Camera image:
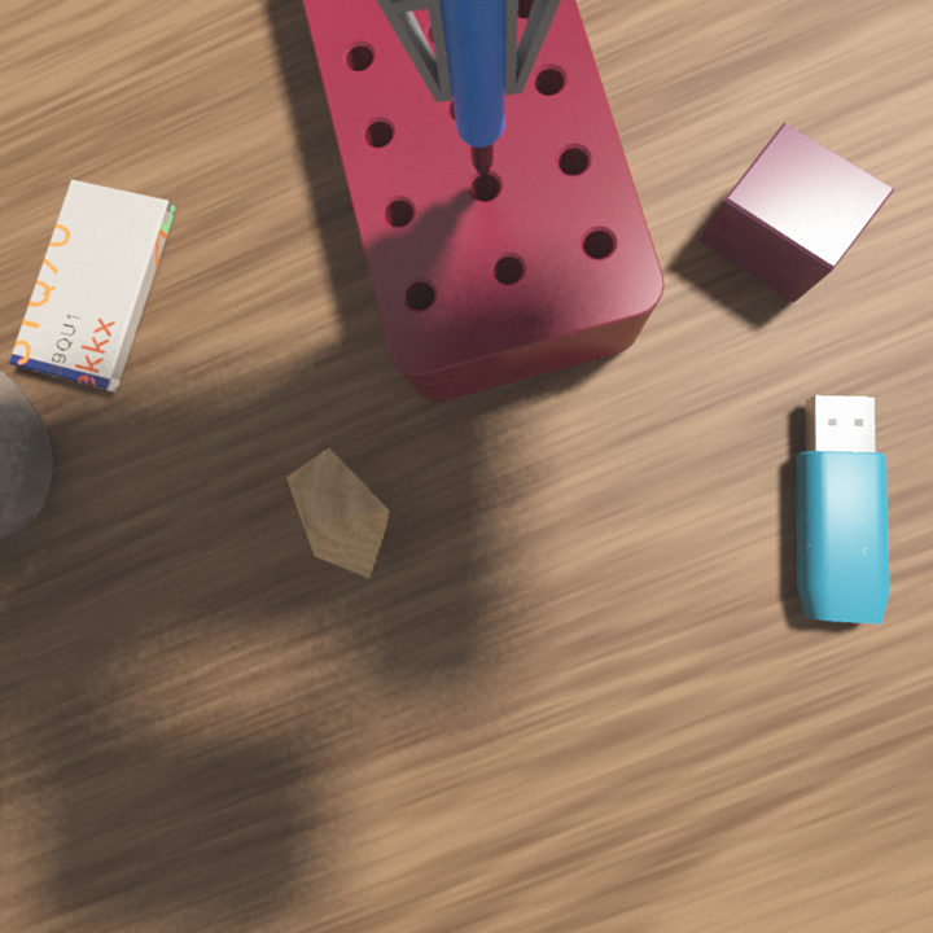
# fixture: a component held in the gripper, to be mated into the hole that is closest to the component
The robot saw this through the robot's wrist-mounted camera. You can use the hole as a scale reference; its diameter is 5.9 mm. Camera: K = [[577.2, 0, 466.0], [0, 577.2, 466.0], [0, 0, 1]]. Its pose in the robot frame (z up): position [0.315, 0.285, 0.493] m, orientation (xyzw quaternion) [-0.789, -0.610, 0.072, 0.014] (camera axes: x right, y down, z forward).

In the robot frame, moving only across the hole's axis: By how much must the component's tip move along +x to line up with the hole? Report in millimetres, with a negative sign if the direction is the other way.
1.0
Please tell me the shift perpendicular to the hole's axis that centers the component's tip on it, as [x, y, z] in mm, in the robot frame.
[1.0, -0.1, 0.0]
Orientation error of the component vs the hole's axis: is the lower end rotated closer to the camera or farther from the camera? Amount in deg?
4° farther
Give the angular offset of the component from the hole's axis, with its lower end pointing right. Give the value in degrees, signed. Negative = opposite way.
-1
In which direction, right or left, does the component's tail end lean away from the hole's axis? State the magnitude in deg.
1° right
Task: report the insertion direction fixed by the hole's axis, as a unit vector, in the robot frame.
[0.00, 0.00, -1.00]
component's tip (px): (483, 178)
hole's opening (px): (485, 186)
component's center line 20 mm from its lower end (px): (479, 111)
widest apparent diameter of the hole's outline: 30 px
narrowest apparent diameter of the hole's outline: 27 px
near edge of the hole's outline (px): (486, 200)
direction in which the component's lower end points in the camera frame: [0.06, 0.05, 1.00]
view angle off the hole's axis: 32°
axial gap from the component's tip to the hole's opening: 1.2 mm
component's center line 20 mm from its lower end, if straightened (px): (475, 104)
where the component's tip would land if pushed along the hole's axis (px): (484, 181)
